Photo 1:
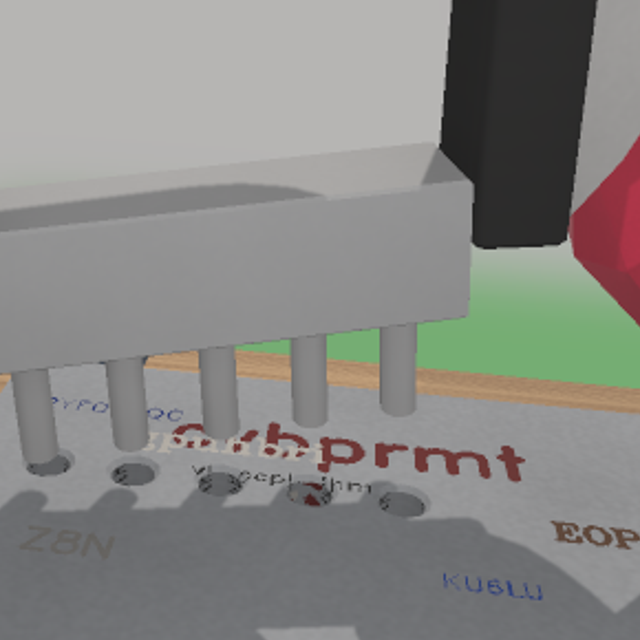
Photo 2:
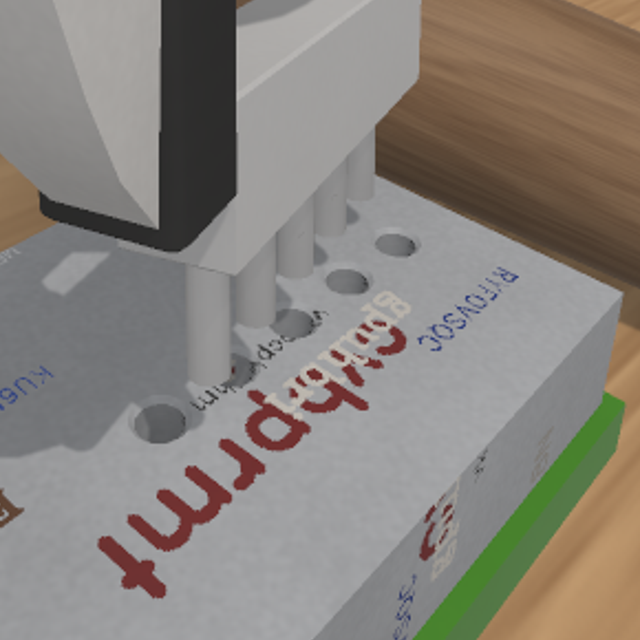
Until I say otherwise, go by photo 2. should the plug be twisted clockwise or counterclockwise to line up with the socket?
clockwise
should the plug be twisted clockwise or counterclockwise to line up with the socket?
clockwise
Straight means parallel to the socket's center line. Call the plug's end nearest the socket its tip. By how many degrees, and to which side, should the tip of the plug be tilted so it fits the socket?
3° to the left
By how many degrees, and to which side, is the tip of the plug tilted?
3° to the right
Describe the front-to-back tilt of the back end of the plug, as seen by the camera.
Leaning away from the camera
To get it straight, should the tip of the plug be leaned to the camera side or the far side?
Lean it 7° to the far side.
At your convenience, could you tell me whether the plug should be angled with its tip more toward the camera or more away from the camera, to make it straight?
Away
